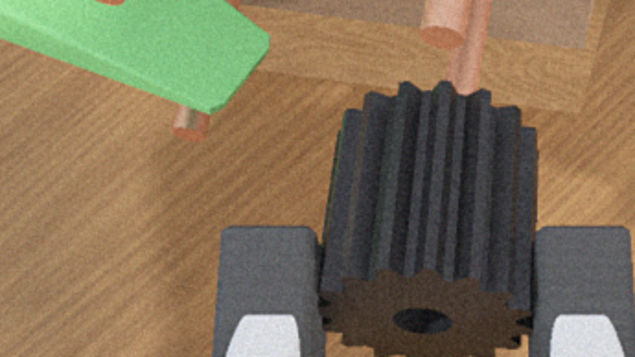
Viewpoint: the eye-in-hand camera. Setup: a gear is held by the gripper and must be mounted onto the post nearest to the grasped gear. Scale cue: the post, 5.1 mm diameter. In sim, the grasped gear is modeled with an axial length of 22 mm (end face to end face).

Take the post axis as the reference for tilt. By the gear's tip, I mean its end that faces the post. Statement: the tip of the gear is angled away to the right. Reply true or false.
false
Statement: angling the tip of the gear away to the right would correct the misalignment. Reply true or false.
true
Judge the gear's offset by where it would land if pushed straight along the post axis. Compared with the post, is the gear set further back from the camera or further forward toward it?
Further back
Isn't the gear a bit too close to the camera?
No
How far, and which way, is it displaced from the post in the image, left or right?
2 mm right
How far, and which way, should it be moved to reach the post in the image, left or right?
2 mm left
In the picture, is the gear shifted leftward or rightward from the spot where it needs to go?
It's shifted rightward.
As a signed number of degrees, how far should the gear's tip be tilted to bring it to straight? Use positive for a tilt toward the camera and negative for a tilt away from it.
+12°
